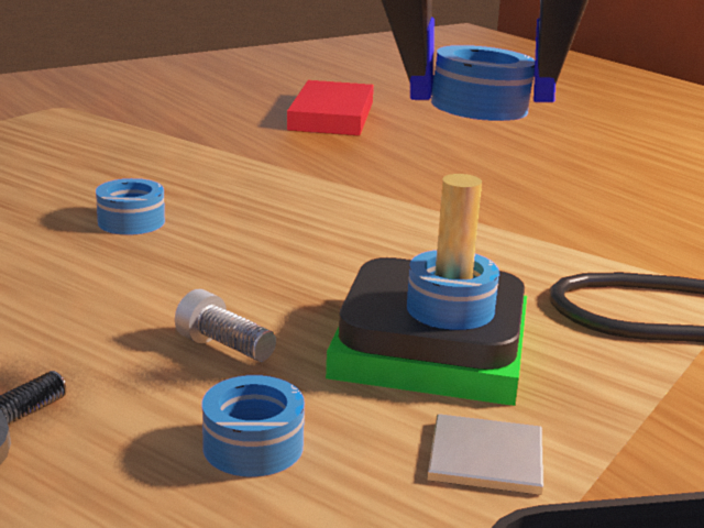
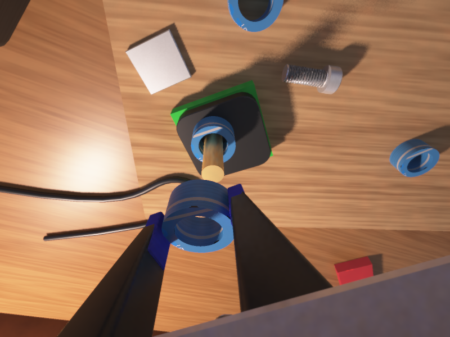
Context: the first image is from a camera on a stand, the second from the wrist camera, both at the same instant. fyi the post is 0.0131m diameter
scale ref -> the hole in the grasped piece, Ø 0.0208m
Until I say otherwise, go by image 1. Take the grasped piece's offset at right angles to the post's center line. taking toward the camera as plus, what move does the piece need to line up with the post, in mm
-4.5 mm
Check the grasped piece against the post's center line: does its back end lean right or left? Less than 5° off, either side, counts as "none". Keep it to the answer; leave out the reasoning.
none
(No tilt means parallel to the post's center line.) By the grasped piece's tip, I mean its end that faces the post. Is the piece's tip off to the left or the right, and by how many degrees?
The left, 3°
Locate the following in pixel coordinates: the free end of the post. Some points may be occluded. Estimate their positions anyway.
(462, 180)
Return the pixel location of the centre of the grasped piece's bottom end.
(478, 107)
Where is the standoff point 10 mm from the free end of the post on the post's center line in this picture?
(464, 151)
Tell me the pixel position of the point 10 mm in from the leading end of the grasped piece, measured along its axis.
(483, 76)
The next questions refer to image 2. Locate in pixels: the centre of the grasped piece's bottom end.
(202, 203)
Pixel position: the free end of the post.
(212, 174)
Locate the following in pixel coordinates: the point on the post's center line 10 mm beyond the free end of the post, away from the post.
(212, 185)
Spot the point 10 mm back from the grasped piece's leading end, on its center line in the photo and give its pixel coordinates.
(200, 219)
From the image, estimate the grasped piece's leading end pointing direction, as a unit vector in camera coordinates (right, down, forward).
[0.00, -0.62, 0.79]
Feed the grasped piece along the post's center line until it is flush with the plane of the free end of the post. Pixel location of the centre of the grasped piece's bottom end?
(204, 170)
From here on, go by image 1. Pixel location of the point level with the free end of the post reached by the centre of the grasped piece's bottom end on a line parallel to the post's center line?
(471, 185)
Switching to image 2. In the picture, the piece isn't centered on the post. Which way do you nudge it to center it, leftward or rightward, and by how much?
Rightward, 4.9 mm
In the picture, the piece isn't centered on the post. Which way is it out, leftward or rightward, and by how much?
Leftward, 4.9 mm
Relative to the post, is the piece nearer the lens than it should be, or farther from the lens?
Nearer
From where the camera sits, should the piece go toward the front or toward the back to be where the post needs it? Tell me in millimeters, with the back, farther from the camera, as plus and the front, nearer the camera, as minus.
+2.5 mm
